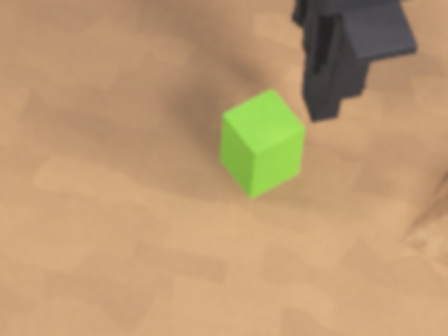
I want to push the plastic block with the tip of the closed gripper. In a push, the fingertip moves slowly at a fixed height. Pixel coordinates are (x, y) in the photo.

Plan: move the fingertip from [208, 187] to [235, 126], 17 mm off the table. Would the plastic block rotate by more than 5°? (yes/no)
yes

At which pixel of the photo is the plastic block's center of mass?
[261, 144]
